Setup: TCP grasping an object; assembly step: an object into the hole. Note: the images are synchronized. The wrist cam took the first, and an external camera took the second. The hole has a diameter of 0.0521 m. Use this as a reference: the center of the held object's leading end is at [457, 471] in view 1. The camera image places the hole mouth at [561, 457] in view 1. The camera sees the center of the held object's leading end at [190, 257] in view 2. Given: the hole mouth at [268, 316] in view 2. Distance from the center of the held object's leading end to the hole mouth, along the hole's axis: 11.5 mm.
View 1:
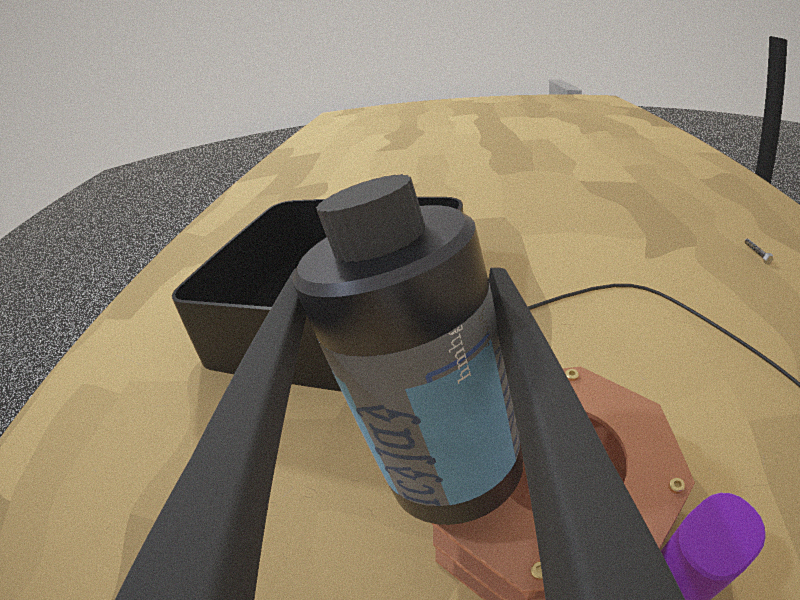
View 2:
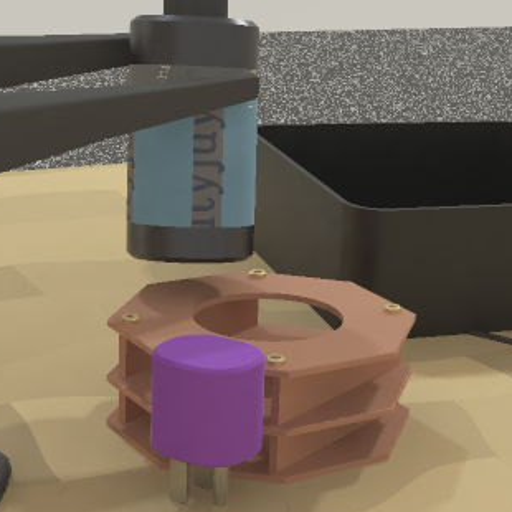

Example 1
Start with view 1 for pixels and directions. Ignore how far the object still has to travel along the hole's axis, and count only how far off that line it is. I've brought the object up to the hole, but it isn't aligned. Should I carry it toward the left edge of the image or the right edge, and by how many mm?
The right edge, 36.3 mm
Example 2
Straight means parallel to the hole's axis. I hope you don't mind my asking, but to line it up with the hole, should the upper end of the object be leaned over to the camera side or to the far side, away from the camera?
Camera side
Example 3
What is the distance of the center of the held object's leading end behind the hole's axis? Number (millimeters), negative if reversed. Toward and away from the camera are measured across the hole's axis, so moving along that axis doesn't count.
-17.9
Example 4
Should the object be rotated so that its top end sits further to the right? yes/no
yes
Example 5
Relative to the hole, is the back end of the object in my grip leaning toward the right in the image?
No
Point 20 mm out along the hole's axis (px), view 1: [569, 423]
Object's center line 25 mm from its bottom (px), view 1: [440, 421]
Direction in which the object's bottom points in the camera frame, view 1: [0.28, 0.85, 0.45]
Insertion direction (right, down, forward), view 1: [0.12, 0.83, 0.55]
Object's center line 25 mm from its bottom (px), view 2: [191, 187]
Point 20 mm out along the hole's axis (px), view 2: [270, 260]
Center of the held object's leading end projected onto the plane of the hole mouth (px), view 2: [189, 287]
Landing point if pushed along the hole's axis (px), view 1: [458, 489]
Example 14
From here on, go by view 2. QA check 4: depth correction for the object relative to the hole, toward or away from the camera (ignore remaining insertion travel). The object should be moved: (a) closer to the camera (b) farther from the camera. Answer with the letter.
a
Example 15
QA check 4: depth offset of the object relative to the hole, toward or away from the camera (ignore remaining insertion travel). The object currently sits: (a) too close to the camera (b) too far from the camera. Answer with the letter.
b
